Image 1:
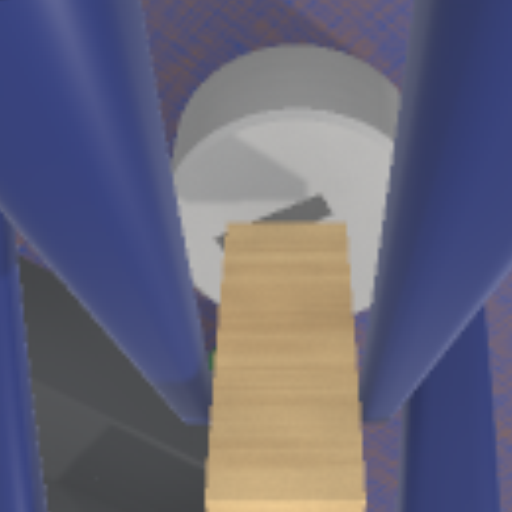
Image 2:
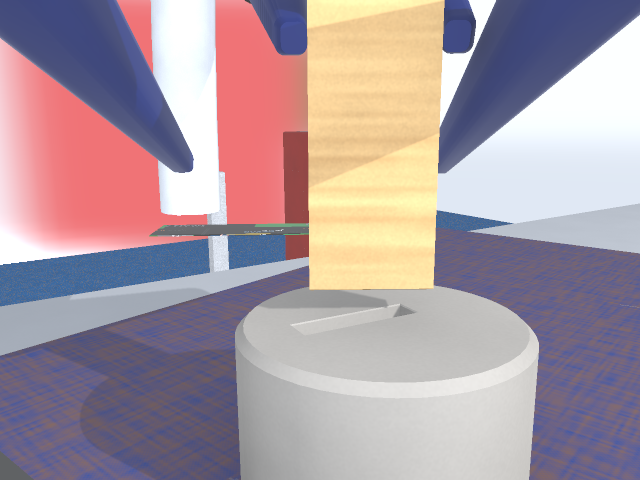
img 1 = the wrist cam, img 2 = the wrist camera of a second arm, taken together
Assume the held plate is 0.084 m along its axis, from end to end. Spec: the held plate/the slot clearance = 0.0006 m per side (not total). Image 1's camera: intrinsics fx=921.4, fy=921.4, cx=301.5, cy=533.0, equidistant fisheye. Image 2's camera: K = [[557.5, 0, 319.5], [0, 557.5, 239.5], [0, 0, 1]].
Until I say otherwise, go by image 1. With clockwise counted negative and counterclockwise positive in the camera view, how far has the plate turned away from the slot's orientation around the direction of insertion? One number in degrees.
-27°

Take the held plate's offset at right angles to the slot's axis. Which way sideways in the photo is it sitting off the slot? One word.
right

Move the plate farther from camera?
Yes

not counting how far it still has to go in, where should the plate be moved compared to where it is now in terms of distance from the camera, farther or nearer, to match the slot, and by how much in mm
farther, 3.4 mm

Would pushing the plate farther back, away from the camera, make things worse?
No
